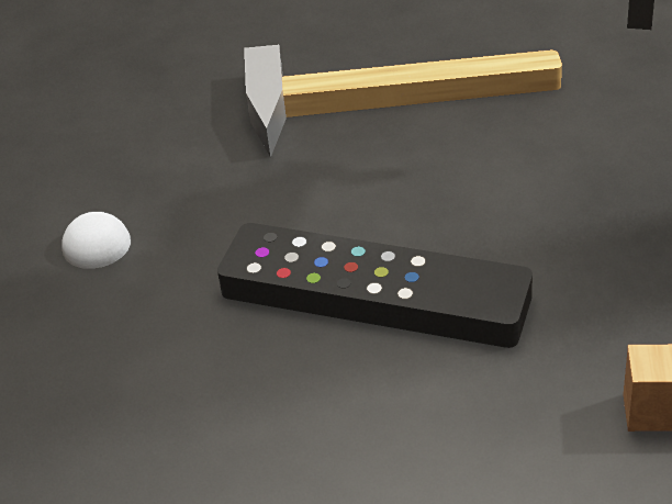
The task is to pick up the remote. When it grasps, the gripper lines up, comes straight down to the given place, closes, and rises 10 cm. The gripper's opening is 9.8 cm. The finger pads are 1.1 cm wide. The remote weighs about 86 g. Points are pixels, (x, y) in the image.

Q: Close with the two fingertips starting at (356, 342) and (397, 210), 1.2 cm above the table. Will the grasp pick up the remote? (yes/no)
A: yes
